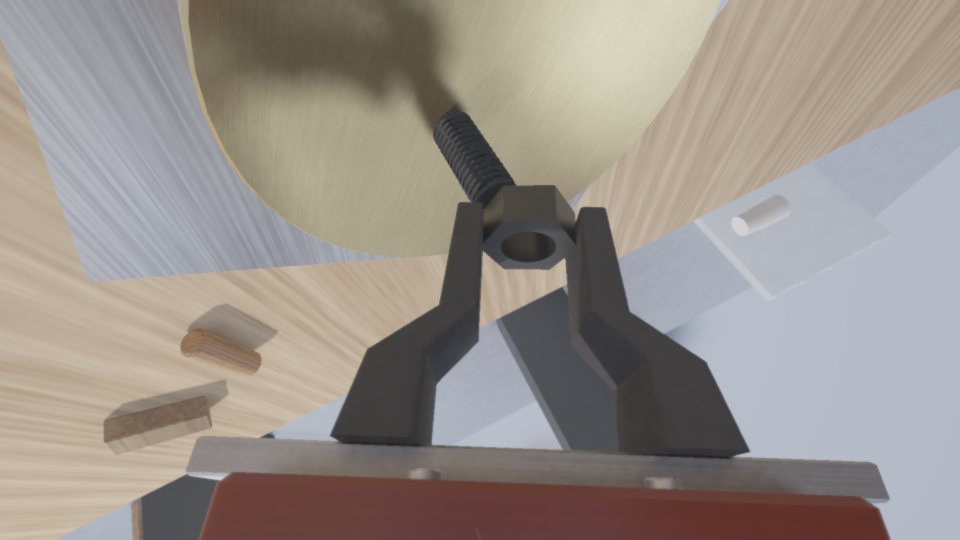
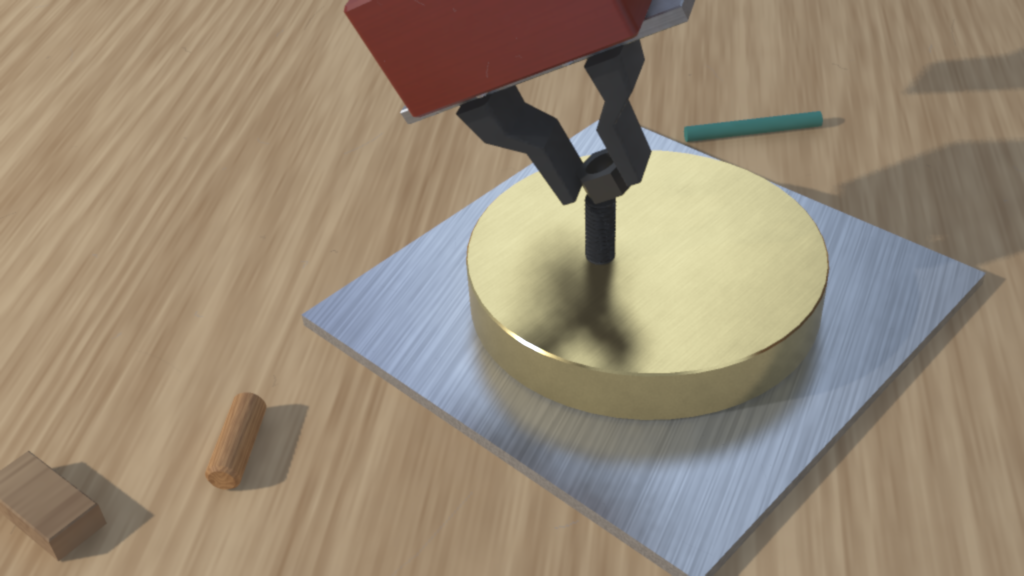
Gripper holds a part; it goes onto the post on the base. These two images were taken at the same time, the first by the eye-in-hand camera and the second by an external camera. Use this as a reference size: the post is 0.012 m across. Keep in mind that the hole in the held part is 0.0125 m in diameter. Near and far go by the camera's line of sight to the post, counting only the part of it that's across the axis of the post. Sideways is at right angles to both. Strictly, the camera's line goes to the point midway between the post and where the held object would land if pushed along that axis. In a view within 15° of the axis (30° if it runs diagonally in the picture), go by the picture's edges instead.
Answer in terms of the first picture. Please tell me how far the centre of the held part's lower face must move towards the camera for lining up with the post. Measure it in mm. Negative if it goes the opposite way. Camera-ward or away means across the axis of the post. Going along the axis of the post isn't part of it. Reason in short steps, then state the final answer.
The first picture: leading end at (527, 211), post at (497, 199)
The second picture: leading end at (613, 185), post at (600, 197)
Let g be the gap along the axis, d the offset away from the first picture's camera, and s the offset to the right in the first picture
s ≈ 4.5 mm
In the first picture it looks 6.4 mm out along the axis: 0.81 g + 0.58 d - 0.02 s = 6.4
In the second picture it looks 4.5 mm out along the axis: 0.81 g - 0.57 d + 0.11 s = 4.5
Solving: g = 6.5 mm, d = 2.2 mm
Answer: 2.2
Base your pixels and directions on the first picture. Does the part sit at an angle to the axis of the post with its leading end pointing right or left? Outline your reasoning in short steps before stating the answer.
Leading end at (527, 211)
10 mm back along its center line: (528, 247)
If it were straight, that would be at (548, 243)
The difference has a component of 19.2 px left
At about 4.48 px/mm, that's 19.2 / 4.48 = 4.3 mm
Its rear end leans asin(4.3 / 10) = 25° that way, so its leading end points right
Answer: Right
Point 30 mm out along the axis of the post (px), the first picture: (560, 299)
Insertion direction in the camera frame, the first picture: [-0.43, -0.78, 0.46]
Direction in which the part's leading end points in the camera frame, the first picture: [0.03, -0.87, 0.50]
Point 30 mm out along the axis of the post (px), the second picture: (600, 128)
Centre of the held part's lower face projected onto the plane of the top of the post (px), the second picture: (613, 199)
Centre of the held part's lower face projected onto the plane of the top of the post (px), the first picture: (515, 193)
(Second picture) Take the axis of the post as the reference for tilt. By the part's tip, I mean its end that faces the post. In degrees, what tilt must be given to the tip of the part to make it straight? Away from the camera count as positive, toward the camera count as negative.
+5°
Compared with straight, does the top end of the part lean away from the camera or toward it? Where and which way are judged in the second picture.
away
